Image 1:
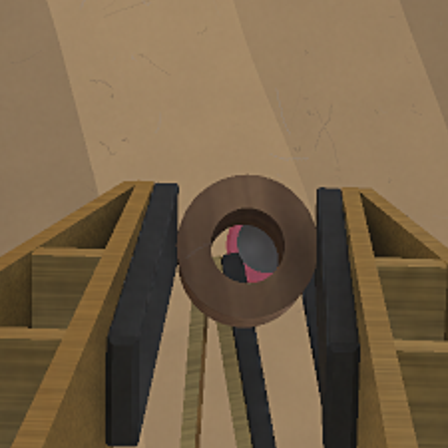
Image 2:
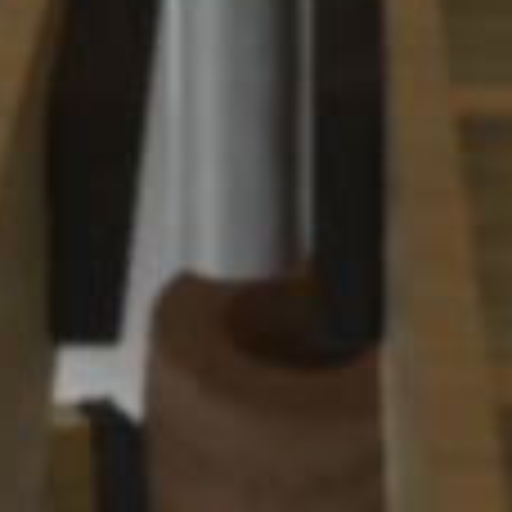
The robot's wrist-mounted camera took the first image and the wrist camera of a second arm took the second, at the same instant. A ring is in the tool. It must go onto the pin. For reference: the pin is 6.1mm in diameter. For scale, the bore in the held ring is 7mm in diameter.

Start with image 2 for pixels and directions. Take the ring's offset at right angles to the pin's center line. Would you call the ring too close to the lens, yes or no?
Yes
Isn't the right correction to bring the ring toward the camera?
No
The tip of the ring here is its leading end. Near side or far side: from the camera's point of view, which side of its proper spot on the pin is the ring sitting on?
Near side
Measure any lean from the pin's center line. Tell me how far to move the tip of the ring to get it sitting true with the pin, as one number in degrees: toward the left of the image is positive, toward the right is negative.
4°
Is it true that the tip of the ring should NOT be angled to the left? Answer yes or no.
no
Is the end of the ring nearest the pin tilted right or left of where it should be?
right
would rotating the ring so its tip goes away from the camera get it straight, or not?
yes
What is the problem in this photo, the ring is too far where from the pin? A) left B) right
B
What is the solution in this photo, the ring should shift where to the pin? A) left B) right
A
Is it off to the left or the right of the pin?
right
